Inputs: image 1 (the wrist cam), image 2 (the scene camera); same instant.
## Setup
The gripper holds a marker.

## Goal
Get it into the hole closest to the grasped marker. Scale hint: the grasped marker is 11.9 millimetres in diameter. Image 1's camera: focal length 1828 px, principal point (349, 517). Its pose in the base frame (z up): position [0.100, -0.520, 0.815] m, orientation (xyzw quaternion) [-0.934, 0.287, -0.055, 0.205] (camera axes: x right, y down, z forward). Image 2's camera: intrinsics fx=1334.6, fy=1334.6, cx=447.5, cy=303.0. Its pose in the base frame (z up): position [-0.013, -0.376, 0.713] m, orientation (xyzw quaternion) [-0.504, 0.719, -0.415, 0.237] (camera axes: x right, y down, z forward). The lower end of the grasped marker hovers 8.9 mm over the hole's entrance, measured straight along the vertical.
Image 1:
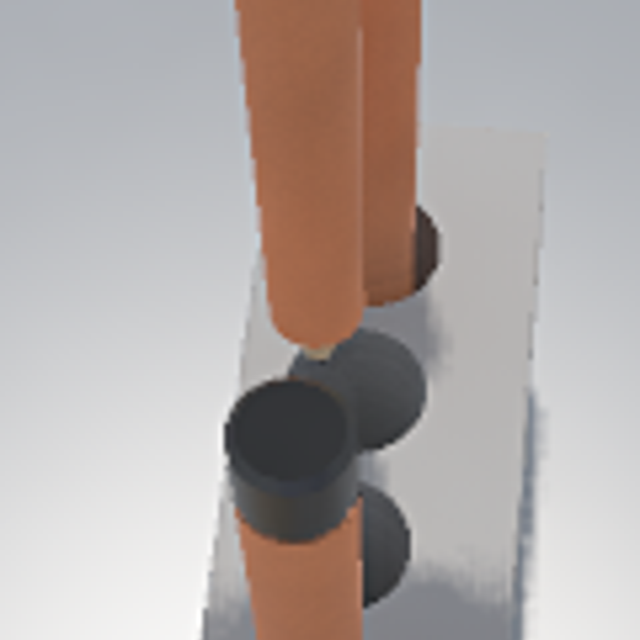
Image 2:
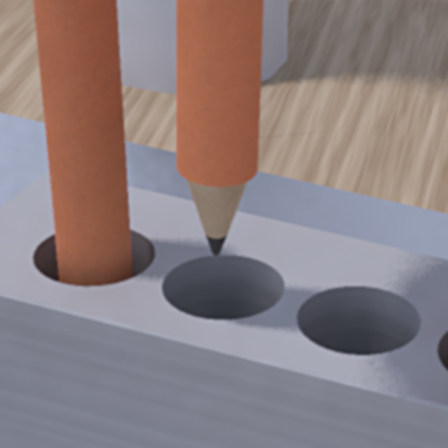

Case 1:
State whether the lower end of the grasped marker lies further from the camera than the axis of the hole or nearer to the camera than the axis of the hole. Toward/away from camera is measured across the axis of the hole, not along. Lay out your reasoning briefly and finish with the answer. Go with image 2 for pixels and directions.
Image 2: leading end at (216, 253), hole at (223, 286)
Image 1: leading end at (319, 361), hole at (355, 390)
Let g be the gap along the axis, d the offset away from image 2's camera, and s the offset to the right in image 2
s ≈ -1.1 mm
In image 2 it looks 5.1 mm out along the axis: 0.84 g + 0.54 d = 5.1
In image 1 it looks -4.6 mm across the axis (right is positive): 0.95 d + 0.33 s = -4.6
Solving: g = 8.9 mm, d = -4.5 mm
So: nearer
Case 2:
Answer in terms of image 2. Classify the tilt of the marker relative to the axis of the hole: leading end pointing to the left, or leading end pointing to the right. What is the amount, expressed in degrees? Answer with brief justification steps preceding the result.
Leading end at (216, 253)
30 mm back along its center line: (219, 72)
If it were straight, that would be at (212, 71)
The difference has a component of 6.4 px to the right
At about 7.17 px/mm, that's 6.4 / 7.17 = 0.9 mm
Its top leans asin(0.9 / 30) = 2° that way, so its leading end points to the left
So: 2 deg left
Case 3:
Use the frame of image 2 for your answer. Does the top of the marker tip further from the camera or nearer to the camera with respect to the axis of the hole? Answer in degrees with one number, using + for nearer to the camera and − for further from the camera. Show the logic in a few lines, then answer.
If it were straight, the marker would be seen about 59° from end-on
It's seen about 58° from end-on
Its top leans 59 - 58 = 1° nearer to the camera, so its leading end points further from the camera
So: 1
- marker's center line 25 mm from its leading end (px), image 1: (313, 264)
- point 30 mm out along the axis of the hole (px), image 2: (221, 115)
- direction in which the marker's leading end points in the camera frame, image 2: [-0.11, 0.83, 0.55]
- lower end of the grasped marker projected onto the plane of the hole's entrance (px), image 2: (216, 301)
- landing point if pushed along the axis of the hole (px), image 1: (321, 393)
